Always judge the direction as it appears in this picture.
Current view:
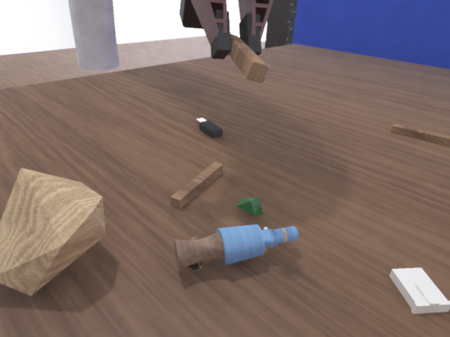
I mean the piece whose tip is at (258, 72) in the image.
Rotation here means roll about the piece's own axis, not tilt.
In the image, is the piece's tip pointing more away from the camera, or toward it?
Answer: toward
